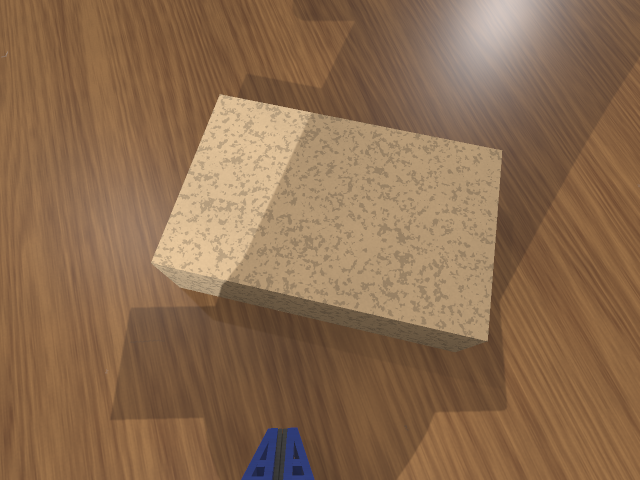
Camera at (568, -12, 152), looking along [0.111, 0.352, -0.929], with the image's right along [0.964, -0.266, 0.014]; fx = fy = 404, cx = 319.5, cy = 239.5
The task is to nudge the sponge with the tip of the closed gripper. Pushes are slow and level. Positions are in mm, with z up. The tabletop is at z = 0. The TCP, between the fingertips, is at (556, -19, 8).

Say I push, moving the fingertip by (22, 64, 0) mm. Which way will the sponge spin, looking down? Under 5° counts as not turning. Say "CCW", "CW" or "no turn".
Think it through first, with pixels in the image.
The push goes from (283, 433) to (299, 238).
In the image, it goes mostly up.
The center of mass is at (335, 221). Projected to the push's height, it's at (334, 228).
The push's line passes left of the center of mass.
Pushing up, left of the center of mass, turns it clockwise.
Answer: CW
